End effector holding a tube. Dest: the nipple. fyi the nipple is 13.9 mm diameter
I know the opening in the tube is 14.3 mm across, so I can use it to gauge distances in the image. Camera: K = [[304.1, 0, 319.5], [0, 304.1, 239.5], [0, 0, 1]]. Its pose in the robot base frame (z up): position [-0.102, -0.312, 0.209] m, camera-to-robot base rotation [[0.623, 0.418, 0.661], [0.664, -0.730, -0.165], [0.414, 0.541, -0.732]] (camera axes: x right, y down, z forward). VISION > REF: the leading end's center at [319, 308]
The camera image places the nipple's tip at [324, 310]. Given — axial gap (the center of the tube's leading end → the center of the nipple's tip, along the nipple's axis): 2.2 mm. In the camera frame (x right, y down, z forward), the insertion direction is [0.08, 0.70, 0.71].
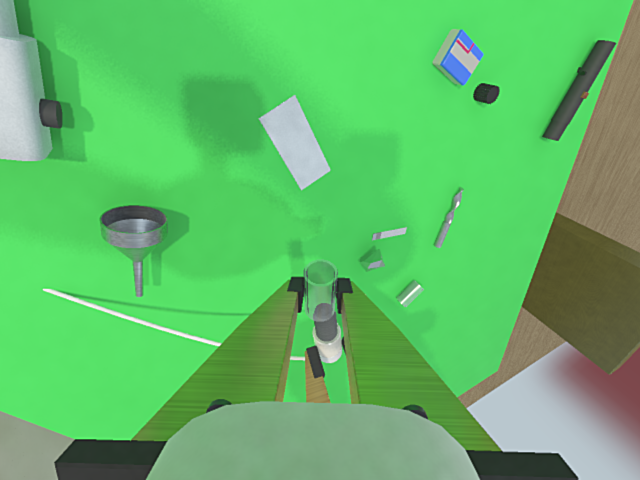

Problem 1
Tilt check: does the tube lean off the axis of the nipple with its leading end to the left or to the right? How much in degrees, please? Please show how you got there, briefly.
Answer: Leading end at [319, 308]
30 mm back along its center line: [320, 275]
If it were straight, that would be at [315, 276]
The difference has a component of 5.5 px to the right
At about 2.0 px/mm, that's 5.5 / 2.0 = 2.8 mm
Its back end leans asin(2.8 / 30) = 5° that way, so its leading end points to the left
Final answer: Left, 5 degrees

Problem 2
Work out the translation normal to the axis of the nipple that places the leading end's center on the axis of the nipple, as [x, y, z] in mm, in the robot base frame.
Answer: [1.3, 1.6, 1.2]

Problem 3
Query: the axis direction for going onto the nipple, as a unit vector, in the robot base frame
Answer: [0.81, -0.58, -0.11]

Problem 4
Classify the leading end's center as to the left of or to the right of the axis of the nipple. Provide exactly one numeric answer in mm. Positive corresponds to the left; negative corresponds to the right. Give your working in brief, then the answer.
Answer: Leading end at [319, 308], nipple at [324, 310]
Gap along the axis ≈ 2.2 mm
Pushed straight on, it lands at [319, 310]
Its miss has a component of 4.1 px to the left
Scale that way ≈ 1.74 px/mm
Offset = 4.1 / 1.74 = 2.4 mm
Final answer: 2.4

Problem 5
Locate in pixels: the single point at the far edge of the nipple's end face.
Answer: [322, 302]

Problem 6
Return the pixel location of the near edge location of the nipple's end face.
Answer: [325, 319]

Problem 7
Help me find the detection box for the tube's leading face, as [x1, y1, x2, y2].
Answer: [304, 295, 334, 321]

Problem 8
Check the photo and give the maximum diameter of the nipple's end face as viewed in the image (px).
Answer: 19 px

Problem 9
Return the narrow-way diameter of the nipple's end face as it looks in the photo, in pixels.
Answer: 16 px

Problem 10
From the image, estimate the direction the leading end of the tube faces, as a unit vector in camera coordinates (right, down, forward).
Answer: [-0.02, 0.71, 0.71]

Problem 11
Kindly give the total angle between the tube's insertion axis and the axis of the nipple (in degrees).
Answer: 5 degrees
